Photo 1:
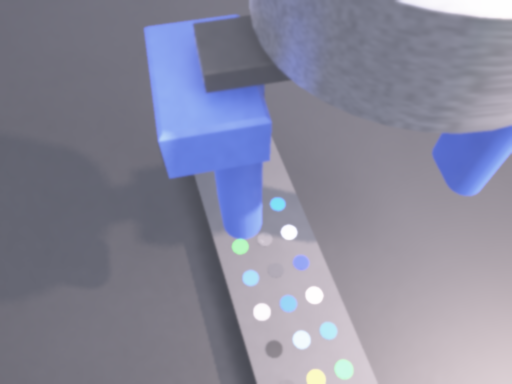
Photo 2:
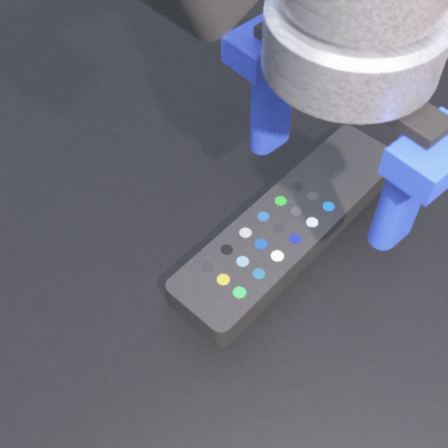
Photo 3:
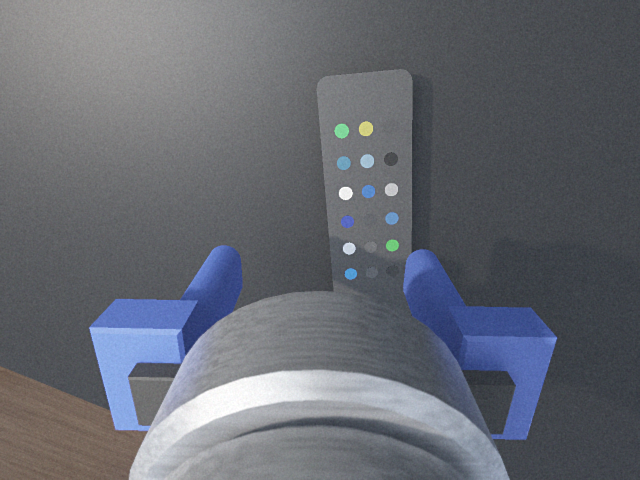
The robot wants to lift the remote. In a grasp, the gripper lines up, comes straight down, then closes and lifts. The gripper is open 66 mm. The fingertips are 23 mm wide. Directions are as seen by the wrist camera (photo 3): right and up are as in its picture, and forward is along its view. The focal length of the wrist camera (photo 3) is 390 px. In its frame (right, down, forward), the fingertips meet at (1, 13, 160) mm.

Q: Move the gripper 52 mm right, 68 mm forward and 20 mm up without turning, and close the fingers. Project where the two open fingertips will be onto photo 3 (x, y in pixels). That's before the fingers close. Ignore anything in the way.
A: (354, 227) and (467, 229)

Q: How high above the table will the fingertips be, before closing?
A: 4 mm

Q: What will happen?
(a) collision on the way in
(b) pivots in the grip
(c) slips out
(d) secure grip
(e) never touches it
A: a

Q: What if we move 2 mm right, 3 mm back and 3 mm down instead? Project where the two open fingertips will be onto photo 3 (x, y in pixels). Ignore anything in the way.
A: (245, 277) and (409, 280)

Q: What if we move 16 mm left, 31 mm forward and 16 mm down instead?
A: (223, 297) and (358, 300)

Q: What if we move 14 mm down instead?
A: (242, 304) and (403, 307)

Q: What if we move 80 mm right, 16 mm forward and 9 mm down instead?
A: (427, 287) and (574, 290)

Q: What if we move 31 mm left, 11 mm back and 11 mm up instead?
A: (155, 244) and (328, 248)

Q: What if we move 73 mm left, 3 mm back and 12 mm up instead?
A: (60, 241) and (223, 244)

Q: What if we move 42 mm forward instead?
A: (258, 263) and (386, 266)

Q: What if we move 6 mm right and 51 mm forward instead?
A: (271, 262) and (393, 265)
